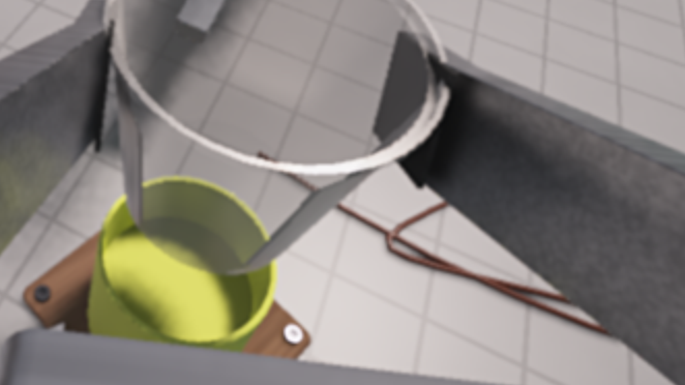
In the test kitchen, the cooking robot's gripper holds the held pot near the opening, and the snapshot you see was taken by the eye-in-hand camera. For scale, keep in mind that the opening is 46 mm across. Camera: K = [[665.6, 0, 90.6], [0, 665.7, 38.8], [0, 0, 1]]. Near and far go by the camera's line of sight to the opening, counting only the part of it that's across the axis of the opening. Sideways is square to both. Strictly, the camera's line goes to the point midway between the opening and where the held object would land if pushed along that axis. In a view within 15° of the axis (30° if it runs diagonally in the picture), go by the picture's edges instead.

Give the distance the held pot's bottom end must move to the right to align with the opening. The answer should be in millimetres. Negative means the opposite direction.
0
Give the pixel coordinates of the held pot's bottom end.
[211, 188]
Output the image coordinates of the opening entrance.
[187, 253]
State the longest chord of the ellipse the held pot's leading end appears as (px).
183 px
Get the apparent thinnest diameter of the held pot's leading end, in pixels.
149 px
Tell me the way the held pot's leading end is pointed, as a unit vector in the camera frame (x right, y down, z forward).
[-0.07, 0.69, 0.72]
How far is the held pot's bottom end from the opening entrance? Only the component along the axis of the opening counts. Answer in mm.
30 mm
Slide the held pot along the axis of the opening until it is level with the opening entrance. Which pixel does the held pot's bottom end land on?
[190, 247]
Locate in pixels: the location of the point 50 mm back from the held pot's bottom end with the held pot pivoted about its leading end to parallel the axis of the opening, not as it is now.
[264, 46]
